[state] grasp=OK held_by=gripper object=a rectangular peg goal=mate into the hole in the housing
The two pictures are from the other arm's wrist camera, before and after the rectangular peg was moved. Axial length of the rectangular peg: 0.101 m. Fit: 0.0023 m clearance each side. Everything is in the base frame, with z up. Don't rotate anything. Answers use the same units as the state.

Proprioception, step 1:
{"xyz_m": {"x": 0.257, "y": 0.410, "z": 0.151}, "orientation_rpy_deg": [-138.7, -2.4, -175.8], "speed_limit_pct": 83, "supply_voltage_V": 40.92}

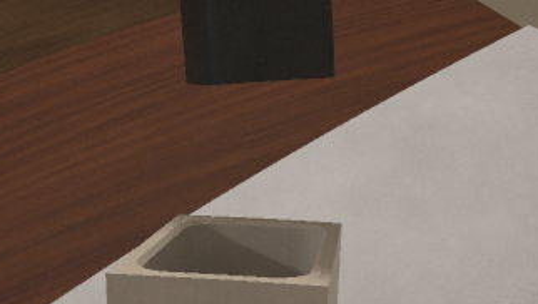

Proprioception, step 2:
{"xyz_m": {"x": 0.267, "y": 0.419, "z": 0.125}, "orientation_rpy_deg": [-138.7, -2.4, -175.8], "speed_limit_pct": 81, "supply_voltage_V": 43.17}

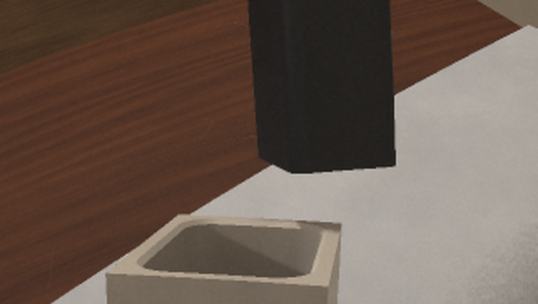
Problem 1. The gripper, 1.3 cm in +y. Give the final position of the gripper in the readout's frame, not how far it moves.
{"x": 0.267, "y": 0.432, "z": 0.125}
